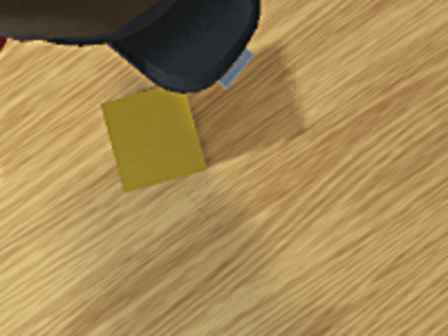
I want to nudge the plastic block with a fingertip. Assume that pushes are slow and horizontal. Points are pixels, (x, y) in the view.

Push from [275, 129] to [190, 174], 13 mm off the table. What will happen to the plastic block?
It slides, and turns clockwise by about 35° (seen from above).
